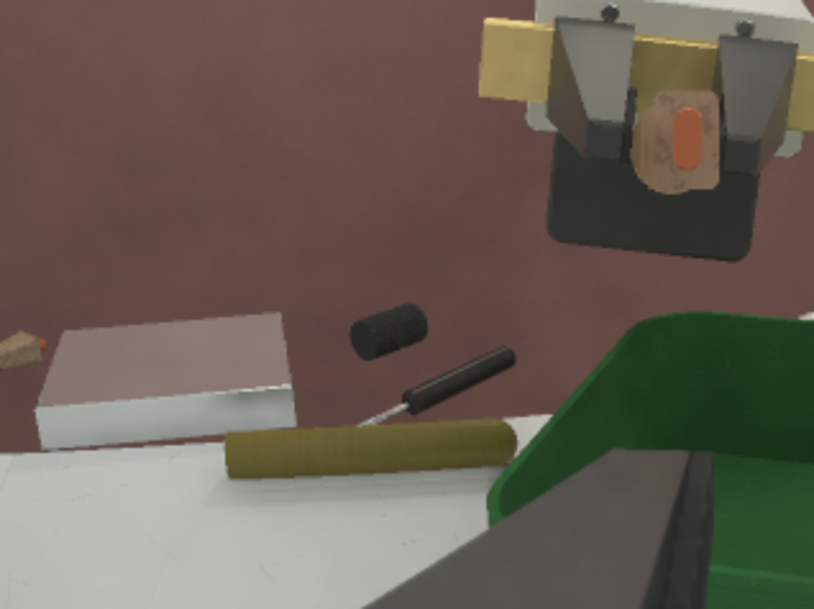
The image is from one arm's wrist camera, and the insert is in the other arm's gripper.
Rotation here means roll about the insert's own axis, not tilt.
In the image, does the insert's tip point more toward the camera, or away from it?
toward
